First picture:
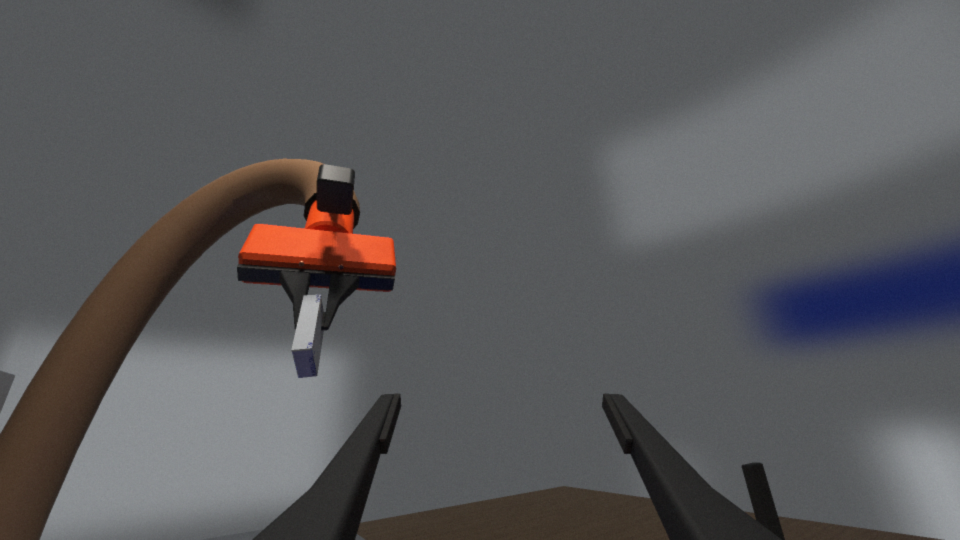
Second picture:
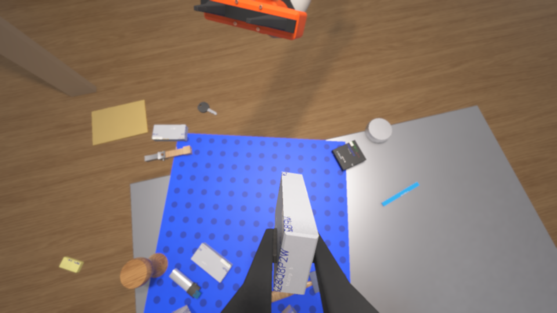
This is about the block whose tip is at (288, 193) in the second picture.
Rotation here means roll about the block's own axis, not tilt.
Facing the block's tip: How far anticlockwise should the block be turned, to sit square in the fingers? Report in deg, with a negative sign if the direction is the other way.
-8.8
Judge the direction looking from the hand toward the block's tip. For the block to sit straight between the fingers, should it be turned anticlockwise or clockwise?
anticlockwise
